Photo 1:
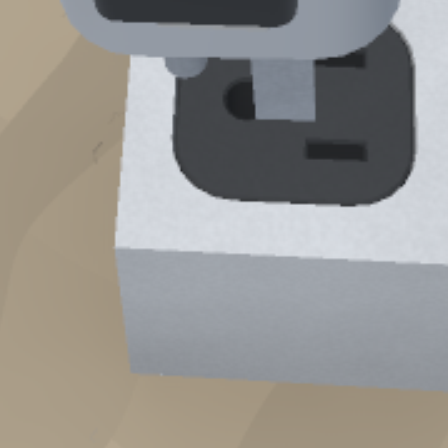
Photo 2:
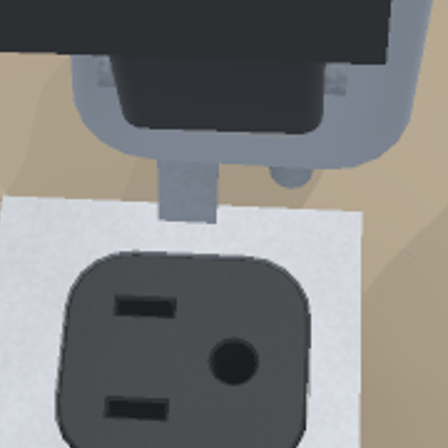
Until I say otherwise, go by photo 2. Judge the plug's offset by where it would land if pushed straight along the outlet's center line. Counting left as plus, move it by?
7.3 mm

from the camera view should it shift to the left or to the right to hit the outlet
to the left

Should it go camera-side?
Yes.

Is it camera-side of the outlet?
No.

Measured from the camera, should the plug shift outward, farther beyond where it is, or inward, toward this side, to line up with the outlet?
Inward
